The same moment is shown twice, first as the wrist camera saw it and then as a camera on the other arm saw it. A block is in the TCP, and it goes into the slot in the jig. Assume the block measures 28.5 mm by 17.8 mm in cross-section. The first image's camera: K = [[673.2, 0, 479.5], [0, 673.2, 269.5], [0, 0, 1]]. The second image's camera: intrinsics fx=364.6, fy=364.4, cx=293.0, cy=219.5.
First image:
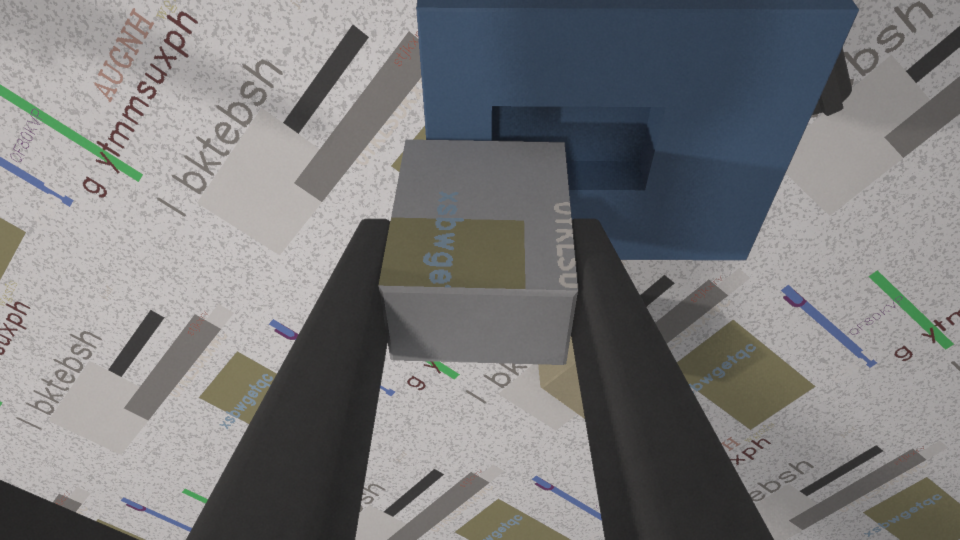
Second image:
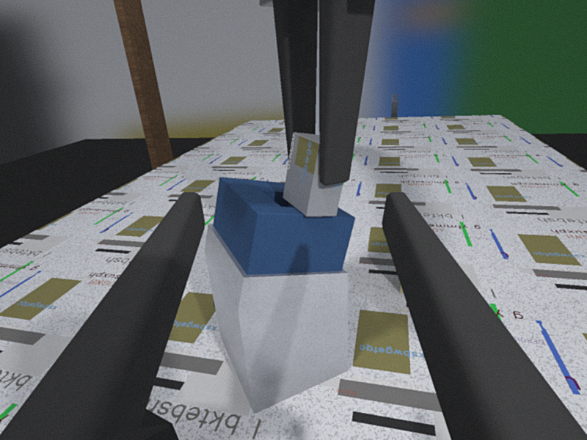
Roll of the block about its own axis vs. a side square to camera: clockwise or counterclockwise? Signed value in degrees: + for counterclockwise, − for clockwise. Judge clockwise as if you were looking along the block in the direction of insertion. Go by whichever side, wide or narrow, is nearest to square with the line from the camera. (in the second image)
31
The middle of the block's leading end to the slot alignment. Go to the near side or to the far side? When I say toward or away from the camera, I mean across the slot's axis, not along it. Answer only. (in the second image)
Far side
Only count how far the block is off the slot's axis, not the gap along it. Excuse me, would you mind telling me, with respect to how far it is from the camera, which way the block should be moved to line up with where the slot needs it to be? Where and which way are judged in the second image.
Farther from the camera
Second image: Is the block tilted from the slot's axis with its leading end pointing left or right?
Right
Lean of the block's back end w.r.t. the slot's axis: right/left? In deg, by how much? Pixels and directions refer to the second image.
Left, 2°
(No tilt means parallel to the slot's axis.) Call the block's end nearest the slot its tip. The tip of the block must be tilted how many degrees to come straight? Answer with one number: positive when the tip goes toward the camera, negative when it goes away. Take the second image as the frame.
+3°
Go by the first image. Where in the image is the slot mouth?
(572, 150)
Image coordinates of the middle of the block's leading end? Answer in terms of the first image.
(484, 177)
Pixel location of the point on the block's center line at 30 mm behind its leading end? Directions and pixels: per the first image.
(479, 296)
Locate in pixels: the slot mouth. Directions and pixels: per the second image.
(285, 199)
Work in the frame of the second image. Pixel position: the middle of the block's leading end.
(308, 207)
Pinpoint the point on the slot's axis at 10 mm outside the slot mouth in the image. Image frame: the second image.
(289, 182)
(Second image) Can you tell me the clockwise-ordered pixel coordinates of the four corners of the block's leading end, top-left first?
(284, 198), (309, 199), (334, 216), (306, 216)
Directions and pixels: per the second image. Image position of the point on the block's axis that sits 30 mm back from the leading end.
(318, 152)
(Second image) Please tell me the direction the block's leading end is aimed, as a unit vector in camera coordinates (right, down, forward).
[-0.16, 0.93, 0.34]
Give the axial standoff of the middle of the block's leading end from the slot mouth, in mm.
0.9 mm
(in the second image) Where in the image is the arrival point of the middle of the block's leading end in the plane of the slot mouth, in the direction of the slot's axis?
(308, 208)
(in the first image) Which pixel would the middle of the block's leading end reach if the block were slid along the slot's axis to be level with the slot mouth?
(484, 174)
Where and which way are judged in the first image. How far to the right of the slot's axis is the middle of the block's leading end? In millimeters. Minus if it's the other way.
-16.7
